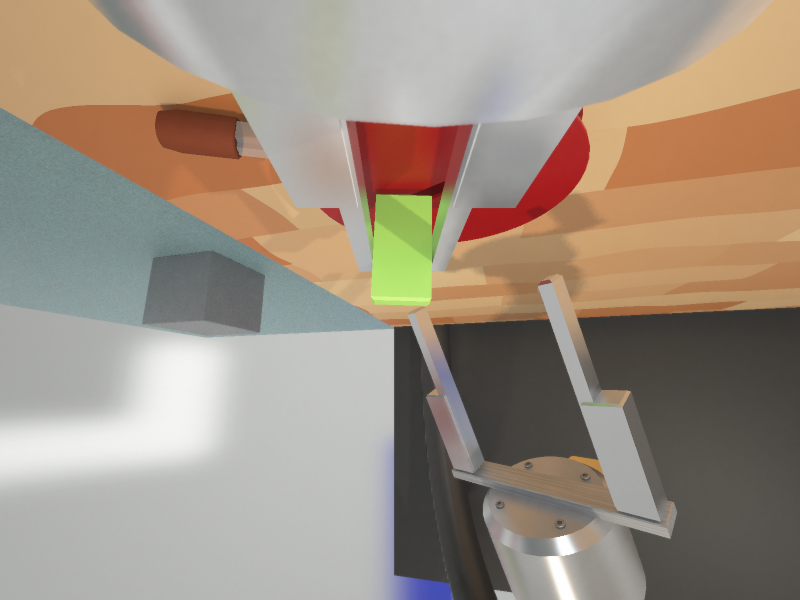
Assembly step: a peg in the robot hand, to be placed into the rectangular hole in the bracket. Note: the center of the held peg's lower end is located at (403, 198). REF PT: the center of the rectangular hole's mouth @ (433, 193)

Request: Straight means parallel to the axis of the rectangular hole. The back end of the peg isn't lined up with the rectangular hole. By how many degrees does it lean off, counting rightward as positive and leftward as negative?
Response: -2°
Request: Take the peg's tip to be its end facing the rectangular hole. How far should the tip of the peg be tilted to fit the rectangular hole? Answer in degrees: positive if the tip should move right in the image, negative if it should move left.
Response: -2°
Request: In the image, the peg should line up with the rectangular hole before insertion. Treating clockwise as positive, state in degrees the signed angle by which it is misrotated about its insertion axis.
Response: +38°
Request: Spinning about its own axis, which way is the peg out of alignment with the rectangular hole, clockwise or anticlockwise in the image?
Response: It's out clockwise.
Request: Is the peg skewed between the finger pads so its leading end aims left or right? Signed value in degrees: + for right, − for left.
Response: 2
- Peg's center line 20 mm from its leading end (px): (402, 241)
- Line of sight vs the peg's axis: 58 deg
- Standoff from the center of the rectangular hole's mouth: 2.4 mm
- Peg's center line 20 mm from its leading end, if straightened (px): (404, 242)
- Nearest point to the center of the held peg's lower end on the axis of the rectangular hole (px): (433, 198)
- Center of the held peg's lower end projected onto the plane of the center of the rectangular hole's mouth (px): (403, 193)
